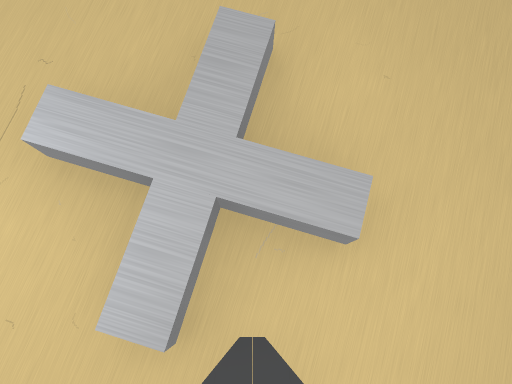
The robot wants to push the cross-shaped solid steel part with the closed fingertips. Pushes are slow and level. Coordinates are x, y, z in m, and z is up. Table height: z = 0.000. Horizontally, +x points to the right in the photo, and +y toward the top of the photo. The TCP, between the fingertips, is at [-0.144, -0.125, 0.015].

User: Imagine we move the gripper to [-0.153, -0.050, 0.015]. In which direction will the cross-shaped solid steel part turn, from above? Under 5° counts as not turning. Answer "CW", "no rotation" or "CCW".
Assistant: CCW
